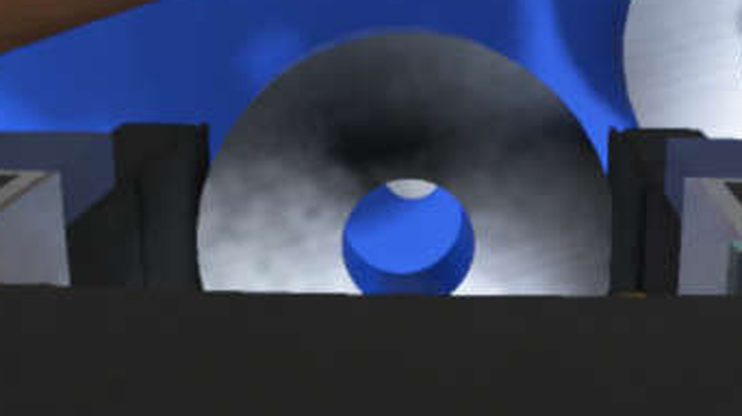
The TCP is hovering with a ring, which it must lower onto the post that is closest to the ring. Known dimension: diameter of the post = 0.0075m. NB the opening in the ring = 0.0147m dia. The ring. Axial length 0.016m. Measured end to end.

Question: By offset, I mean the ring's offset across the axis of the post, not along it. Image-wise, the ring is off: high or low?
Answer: Low
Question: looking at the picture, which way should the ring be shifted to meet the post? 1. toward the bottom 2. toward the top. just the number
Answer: 2
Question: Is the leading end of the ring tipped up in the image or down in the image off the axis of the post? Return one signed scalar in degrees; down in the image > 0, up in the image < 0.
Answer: +3
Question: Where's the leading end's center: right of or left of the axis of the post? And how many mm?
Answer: Left, 1 mm
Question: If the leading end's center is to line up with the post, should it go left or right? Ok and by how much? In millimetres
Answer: Right, 1 mm
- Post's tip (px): (412, 169)
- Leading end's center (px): (401, 215)
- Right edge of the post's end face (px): (442, 168)
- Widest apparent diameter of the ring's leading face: 373 px
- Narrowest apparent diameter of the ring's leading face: 362 px
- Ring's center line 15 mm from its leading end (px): (408, 244)
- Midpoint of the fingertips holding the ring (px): (406, 222)
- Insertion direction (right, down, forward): [-0.06, -0.23, 0.97]
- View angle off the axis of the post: 14°
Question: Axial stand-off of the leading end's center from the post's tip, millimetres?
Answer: Unclear when looking along the axis: roughly 0 to 7 mm. A side view would settle it.
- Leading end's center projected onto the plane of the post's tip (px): (403, 208)
